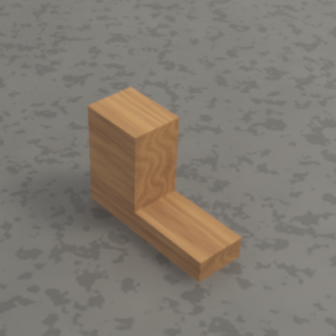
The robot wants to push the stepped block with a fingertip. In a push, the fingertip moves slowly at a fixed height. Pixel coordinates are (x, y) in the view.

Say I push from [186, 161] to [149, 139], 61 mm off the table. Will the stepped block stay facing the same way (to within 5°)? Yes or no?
Yes
